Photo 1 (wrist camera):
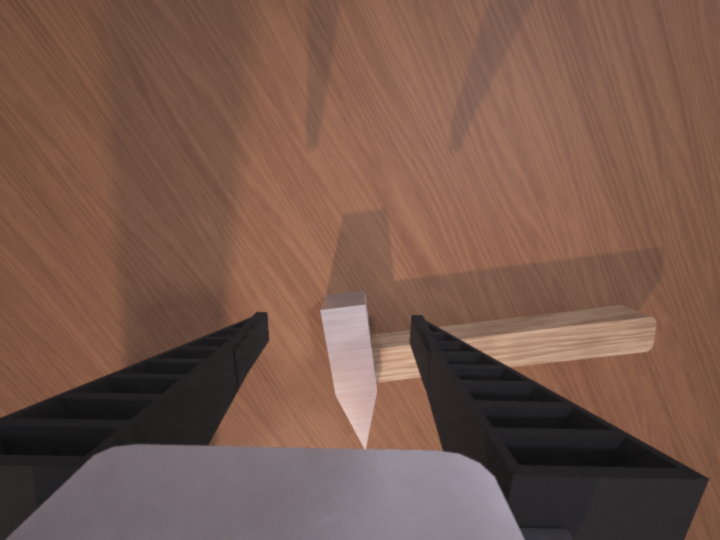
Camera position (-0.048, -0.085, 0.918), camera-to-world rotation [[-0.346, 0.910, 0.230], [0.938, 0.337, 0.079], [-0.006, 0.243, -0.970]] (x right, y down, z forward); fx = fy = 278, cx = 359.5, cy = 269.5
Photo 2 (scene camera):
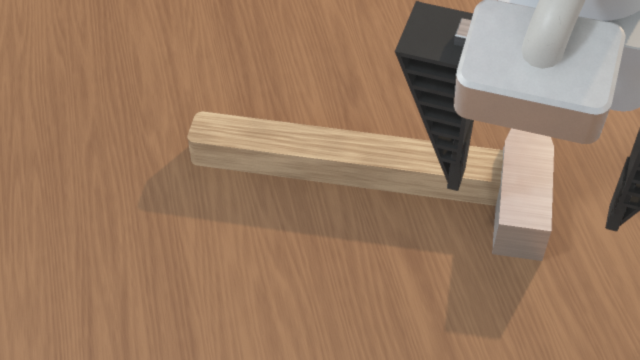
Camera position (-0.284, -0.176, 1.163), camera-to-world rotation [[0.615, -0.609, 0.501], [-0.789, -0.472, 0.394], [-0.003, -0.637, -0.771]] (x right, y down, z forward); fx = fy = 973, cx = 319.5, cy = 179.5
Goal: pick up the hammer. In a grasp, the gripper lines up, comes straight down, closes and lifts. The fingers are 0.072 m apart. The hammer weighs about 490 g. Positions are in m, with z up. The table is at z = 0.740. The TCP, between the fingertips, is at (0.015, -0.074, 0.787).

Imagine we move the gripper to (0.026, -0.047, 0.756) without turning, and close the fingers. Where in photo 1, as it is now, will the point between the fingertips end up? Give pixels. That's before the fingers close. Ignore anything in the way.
(377, 334)

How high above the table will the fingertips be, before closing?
0.016 m

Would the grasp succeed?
No.

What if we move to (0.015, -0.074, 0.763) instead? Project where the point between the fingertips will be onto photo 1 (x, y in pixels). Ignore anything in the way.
(342, 309)

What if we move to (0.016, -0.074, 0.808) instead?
(335, 349)

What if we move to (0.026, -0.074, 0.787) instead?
(332, 345)

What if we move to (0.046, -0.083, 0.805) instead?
(296, 394)

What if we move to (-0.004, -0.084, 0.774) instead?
(335, 279)

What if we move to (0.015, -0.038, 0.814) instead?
(413, 382)

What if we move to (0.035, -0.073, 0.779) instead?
(330, 352)

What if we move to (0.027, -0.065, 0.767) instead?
(349, 335)
